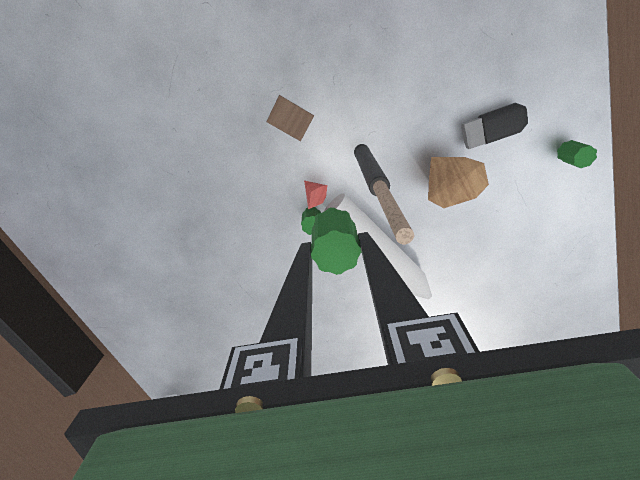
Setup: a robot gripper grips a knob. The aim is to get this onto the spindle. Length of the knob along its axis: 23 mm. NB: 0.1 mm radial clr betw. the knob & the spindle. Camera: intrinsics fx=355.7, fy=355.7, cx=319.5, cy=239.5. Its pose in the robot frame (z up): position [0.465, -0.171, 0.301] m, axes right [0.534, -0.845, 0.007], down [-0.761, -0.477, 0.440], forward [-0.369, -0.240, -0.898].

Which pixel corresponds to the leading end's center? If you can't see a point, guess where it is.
[333, 227]

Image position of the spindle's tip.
[405, 236]

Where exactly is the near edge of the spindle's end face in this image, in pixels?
[402, 228]

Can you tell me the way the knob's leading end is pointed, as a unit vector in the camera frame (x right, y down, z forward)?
[-0.01, -0.44, 0.90]

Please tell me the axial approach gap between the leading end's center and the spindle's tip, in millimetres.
1 mm

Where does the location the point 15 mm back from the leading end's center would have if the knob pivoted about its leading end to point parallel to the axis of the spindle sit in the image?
[335, 243]

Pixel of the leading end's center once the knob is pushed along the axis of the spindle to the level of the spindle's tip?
[333, 226]

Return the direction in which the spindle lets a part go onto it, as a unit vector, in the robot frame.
[0.00, 0.00, -1.00]

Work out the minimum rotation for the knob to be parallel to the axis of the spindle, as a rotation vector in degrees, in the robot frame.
[0, 0, 0]

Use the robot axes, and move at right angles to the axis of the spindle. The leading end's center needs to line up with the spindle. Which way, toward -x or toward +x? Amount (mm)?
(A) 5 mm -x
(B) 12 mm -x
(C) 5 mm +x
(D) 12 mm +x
D

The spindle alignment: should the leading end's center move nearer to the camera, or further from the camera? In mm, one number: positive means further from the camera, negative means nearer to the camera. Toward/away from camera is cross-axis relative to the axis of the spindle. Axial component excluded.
14

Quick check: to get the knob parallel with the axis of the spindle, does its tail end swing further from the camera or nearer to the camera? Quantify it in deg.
0°

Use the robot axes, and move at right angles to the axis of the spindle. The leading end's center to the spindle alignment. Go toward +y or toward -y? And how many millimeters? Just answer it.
-y, 28 mm

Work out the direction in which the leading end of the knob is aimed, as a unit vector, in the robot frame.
[0.00, 0.00, -1.00]

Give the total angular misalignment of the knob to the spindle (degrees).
0°
